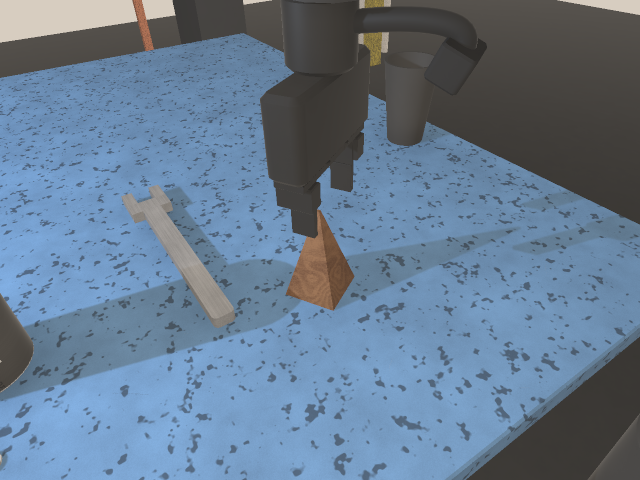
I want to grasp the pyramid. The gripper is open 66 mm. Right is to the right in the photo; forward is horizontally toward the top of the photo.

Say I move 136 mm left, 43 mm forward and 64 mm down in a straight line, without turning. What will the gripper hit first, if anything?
Nothing
